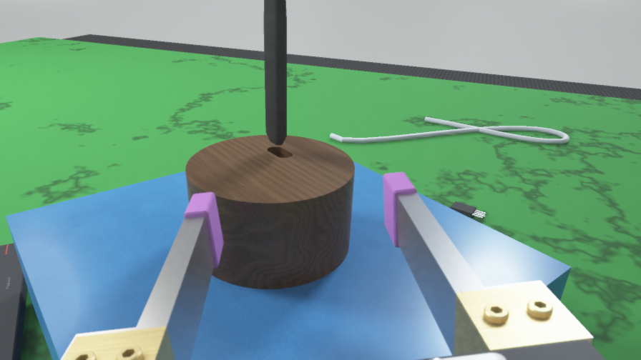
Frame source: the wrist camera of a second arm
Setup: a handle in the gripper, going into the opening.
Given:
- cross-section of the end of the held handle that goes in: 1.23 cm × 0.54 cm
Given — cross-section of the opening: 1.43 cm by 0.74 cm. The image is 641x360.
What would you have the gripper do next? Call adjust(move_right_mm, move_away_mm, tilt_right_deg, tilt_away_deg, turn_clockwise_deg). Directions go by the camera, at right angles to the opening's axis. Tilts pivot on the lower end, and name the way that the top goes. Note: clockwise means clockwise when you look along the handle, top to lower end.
adjust(1.5, 0.0, 0, 0, -2)
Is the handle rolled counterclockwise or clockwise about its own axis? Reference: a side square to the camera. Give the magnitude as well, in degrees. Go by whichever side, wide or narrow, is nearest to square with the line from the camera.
counterclockwise, 32.0°
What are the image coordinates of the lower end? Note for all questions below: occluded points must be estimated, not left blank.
(276, 142)
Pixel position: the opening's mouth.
(279, 152)
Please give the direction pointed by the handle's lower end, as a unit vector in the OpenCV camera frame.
[-0.03, 0.90, 0.44]
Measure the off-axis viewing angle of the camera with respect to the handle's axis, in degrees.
68.9°
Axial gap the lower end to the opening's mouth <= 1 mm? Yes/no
no
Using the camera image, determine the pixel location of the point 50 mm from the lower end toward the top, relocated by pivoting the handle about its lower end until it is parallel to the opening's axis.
(275, 22)
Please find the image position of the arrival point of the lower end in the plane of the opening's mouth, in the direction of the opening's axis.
(276, 152)
